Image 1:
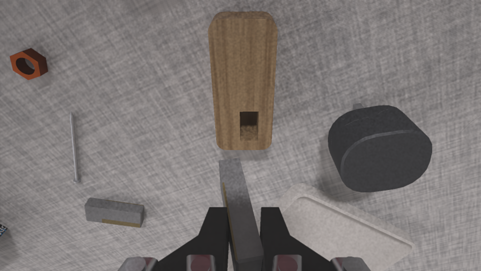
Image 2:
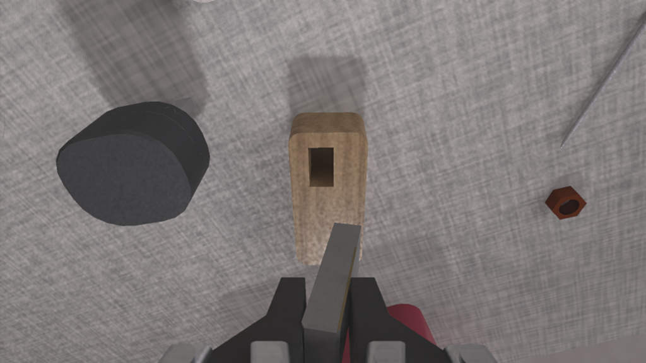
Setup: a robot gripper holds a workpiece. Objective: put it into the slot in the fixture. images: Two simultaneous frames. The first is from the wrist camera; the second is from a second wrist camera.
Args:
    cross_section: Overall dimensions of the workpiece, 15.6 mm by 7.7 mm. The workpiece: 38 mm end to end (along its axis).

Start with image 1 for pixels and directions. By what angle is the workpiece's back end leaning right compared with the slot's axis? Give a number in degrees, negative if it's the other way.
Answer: 11
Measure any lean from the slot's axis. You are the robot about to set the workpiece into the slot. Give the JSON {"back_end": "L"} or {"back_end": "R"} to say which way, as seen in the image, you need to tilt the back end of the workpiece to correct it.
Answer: {"back_end": "L"}
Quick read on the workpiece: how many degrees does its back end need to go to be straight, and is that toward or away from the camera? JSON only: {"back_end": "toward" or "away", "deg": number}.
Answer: {"back_end": "toward", "deg": 7}
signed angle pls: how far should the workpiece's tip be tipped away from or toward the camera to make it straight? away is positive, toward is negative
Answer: +7°
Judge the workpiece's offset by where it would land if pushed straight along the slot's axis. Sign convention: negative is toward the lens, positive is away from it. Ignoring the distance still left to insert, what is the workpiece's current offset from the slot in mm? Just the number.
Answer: -3.0
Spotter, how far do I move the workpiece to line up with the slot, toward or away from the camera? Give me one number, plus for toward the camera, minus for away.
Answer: -3.0 mm
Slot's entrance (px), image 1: [249, 126]
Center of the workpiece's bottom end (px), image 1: [229, 172]
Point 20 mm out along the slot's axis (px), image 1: [249, 149]
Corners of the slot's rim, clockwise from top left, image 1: [239, 111], [258, 111], [258, 140], [240, 140]
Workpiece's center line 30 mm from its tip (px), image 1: [244, 245]
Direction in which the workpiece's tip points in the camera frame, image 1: [-0.19, -0.63, 0.75]
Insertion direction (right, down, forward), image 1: [0.00, -0.54, 0.84]
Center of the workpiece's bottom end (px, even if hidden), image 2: [347, 245]
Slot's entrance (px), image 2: [321, 167]
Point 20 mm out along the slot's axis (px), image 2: [320, 198]
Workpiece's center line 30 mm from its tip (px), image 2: [327, 324]
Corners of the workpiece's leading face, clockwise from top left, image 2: [337, 223], [359, 225], [356, 266], [335, 263]
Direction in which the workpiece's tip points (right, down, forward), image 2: [0.19, -0.43, 0.88]
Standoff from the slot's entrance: 39.0 mm
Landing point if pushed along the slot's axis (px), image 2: [342, 175]
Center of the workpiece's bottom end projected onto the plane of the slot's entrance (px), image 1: [232, 121]
